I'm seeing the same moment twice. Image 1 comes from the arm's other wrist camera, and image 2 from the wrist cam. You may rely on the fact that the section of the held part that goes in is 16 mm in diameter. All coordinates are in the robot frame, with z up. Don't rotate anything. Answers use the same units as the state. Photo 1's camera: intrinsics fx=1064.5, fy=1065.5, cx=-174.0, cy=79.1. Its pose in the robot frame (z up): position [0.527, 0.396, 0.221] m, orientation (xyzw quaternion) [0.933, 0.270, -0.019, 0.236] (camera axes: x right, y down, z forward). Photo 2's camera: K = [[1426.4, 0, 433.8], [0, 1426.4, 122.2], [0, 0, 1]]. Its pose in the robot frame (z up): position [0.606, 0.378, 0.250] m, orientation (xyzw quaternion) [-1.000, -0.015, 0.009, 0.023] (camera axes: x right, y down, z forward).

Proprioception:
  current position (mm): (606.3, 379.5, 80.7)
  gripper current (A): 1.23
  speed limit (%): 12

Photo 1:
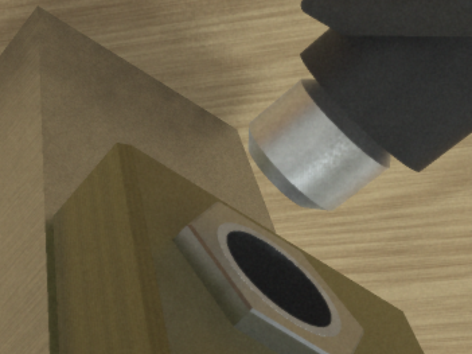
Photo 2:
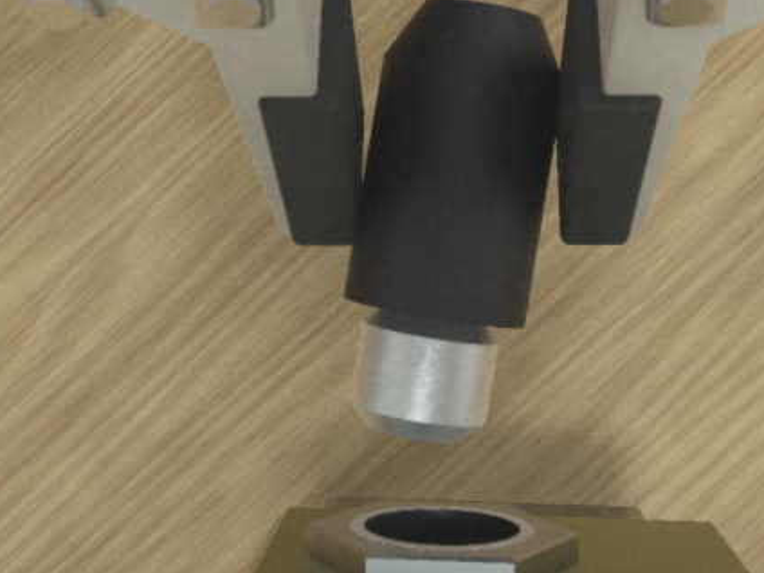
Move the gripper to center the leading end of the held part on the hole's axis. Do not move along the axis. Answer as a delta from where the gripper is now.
(3.6, 0.0, 12.1)
